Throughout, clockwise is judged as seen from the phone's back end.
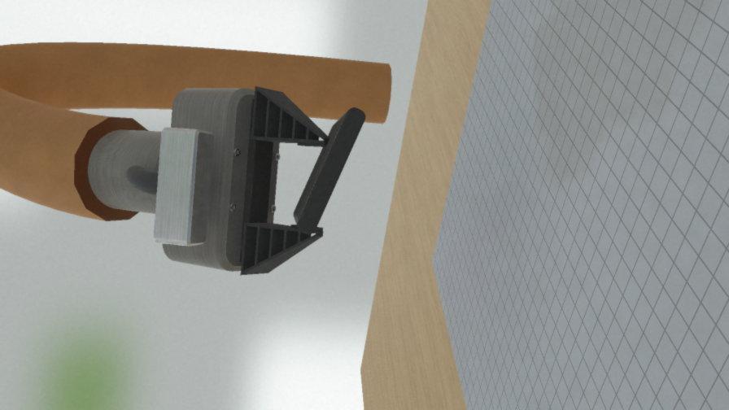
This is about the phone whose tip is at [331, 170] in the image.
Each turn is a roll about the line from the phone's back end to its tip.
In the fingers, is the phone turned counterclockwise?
yes
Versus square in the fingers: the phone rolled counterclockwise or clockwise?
counterclockwise
